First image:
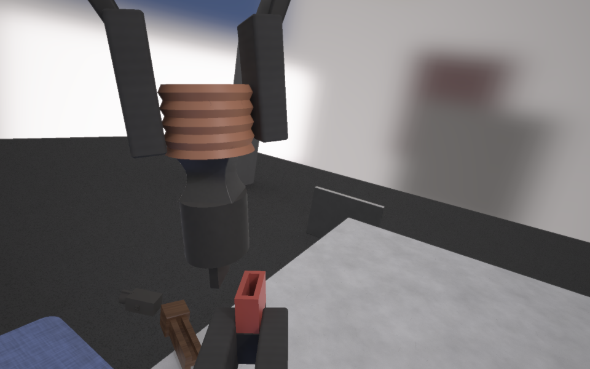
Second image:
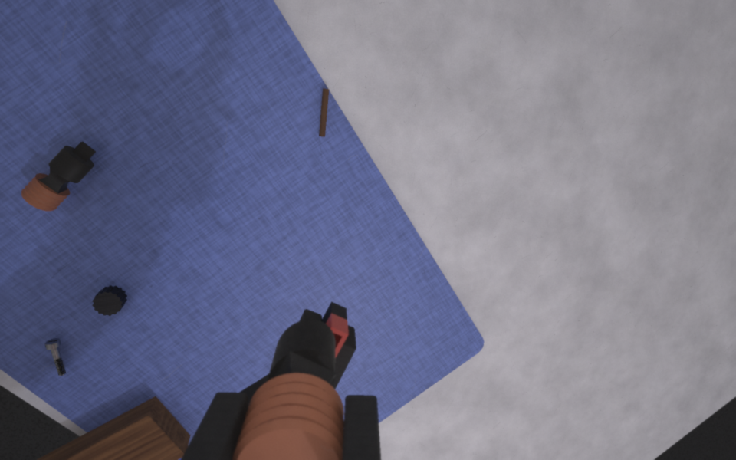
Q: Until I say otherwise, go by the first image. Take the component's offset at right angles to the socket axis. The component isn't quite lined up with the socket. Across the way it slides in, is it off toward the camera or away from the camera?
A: away
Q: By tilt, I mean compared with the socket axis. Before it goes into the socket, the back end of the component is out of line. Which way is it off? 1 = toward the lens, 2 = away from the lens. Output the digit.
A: 1
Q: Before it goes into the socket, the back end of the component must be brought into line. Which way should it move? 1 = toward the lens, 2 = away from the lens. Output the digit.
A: 2
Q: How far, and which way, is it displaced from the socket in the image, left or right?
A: 9.8 mm left
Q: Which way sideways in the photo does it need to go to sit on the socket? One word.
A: right
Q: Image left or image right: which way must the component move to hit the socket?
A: Image right
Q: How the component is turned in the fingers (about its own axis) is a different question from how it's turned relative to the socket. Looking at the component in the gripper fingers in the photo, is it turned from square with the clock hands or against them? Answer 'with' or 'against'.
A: with
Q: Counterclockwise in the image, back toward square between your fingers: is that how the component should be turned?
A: Yes
